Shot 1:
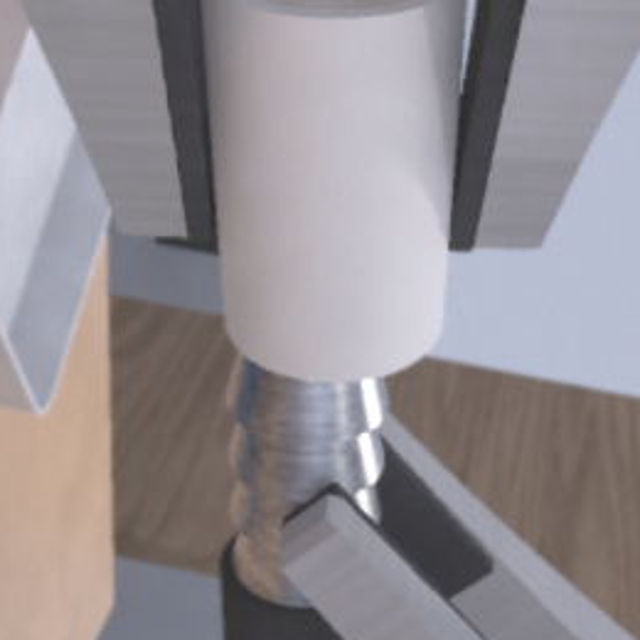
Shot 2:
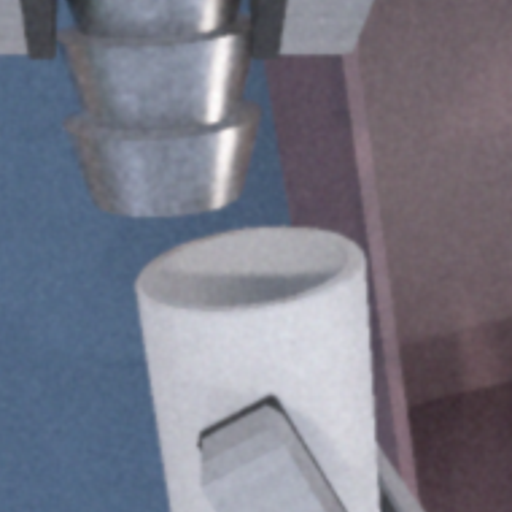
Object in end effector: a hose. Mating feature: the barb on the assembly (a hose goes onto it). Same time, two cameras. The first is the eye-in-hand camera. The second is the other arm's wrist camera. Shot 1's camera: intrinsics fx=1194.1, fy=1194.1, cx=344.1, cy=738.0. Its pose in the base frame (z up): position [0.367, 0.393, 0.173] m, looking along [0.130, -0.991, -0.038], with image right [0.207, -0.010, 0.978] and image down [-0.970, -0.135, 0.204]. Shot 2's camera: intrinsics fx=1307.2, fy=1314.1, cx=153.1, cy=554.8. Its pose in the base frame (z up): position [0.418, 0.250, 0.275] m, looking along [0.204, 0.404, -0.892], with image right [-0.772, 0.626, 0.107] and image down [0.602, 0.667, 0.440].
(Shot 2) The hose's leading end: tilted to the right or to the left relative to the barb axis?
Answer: left
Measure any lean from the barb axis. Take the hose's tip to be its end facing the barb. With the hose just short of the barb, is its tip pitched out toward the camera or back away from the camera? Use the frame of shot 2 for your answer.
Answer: Out toward the camera
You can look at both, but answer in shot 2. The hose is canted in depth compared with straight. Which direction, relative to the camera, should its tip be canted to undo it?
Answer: Away from the camera
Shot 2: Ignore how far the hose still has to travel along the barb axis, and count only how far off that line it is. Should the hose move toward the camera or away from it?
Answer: away
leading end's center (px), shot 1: (333, 320)
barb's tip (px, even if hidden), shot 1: (308, 340)
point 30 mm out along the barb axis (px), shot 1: (313, 12)
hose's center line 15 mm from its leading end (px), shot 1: (333, 162)
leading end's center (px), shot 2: (248, 266)
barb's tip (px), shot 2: (166, 194)
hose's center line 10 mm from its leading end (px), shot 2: (259, 368)
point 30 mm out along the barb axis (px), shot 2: (184, 490)
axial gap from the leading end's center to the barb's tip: 6.1 mm
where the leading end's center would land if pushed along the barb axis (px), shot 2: (246, 198)
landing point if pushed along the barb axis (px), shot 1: (332, 378)
